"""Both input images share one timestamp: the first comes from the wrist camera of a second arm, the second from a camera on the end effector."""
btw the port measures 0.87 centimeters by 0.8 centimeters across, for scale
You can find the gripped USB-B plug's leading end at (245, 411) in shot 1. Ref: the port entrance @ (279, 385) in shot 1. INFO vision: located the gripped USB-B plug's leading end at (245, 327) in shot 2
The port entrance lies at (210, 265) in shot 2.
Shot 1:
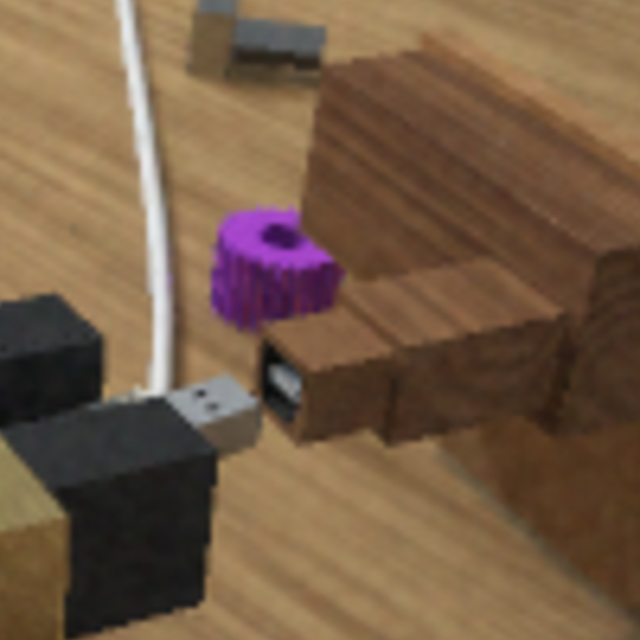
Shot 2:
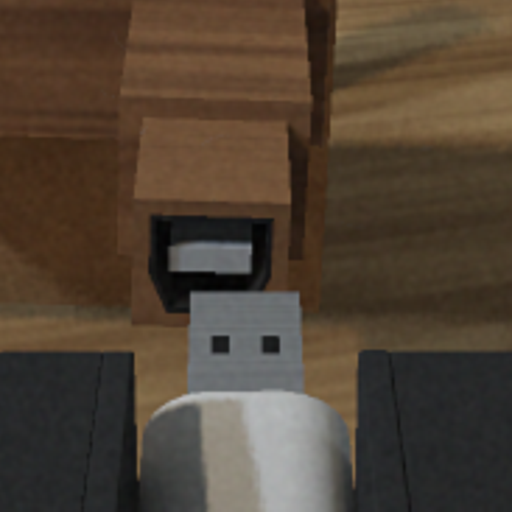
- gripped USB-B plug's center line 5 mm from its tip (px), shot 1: (211, 423)
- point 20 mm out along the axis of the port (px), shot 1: (144, 415)
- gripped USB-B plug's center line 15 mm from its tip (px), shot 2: (246, 486)
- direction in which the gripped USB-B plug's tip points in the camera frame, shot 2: [-0.01, -0.45, 0.89]
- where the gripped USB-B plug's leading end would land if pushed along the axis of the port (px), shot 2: (245, 275)
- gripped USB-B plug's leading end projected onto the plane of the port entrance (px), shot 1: (290, 401)
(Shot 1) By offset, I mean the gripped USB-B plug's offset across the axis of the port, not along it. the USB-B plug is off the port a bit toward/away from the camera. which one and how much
toward, 1.7 mm
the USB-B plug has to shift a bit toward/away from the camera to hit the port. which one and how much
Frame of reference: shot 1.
away, 1.7 mm
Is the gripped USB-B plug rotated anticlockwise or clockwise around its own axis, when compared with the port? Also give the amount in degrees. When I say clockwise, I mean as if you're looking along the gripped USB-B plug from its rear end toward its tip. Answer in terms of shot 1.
anticlockwise, 2.2°
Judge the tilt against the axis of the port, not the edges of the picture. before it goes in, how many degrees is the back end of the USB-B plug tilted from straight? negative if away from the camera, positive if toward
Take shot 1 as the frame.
-4.3°
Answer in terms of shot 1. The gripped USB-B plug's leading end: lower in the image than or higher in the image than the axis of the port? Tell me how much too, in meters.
lower, 0.0023 m
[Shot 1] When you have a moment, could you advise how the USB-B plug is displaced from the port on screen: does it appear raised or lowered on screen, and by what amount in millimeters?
Lowered, 2.3 mm
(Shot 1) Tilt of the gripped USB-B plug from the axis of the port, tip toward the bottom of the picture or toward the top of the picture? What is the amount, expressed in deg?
up, 6.4°
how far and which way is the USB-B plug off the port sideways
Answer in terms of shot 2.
2.8 mm right
